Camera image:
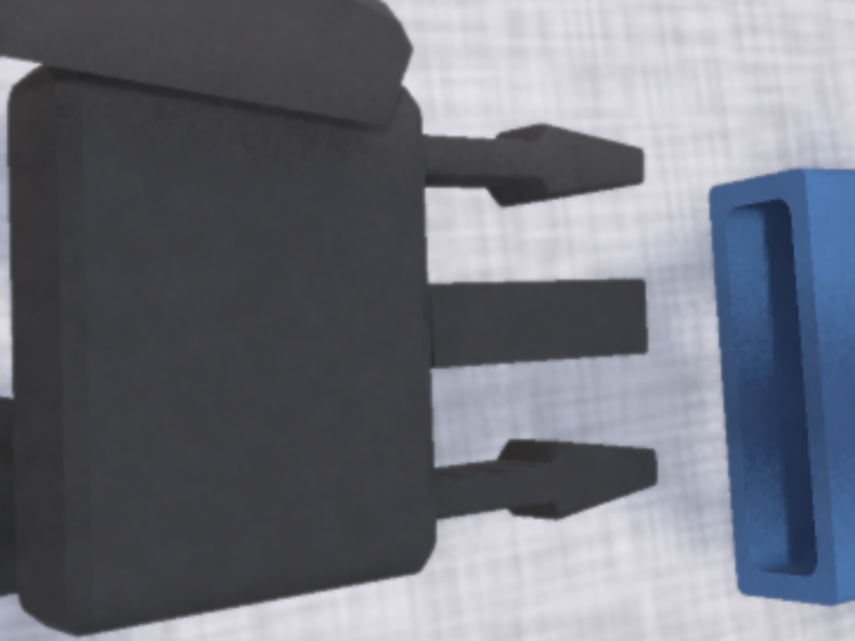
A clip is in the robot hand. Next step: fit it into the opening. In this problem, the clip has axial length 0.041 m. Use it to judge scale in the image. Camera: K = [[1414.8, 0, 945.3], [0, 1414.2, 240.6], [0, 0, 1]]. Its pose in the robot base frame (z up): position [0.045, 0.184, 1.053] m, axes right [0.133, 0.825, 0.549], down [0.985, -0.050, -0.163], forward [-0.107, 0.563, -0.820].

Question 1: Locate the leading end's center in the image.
x=620, y=317

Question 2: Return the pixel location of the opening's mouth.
x=770, y=387

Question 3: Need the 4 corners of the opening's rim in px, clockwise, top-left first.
x=724, y=208, x=789, y=196, x=818, y=577, x=751, y=570

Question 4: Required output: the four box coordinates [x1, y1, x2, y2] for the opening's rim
[724, 196, 818, 577]

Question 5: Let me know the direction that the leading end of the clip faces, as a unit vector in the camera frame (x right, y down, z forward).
[0.66, 0.00, 0.75]

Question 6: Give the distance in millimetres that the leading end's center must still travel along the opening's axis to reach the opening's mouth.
10.1 mm

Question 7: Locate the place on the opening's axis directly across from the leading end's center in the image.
x=666, y=399

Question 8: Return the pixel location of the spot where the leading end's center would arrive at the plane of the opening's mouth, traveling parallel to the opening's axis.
x=723, y=310

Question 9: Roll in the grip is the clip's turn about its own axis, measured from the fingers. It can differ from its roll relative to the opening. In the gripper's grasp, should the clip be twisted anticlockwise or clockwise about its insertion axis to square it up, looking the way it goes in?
Clockwise

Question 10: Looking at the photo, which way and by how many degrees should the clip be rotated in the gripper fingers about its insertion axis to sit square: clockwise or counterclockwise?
clockwise, 31°

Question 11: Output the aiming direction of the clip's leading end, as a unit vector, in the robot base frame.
[0.01, 0.97, -0.25]

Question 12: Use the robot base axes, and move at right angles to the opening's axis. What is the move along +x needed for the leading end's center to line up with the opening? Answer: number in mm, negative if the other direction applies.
7.0

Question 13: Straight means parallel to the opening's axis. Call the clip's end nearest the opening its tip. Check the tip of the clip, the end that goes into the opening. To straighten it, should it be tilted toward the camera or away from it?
Toward the camera

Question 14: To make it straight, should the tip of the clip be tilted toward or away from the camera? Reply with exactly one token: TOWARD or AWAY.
TOWARD

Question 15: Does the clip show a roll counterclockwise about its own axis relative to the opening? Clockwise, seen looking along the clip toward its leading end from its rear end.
no

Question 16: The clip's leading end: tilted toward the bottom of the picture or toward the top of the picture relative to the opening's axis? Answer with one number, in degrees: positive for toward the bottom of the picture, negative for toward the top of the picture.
1

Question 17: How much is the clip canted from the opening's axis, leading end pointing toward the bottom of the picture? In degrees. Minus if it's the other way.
1

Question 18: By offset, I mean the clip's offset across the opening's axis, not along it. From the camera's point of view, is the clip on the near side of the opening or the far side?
The far side.

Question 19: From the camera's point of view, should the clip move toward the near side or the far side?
Toward the near side.

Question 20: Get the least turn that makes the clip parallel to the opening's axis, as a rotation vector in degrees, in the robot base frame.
[3, 0, 0]

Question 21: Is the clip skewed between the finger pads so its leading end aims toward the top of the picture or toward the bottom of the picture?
up
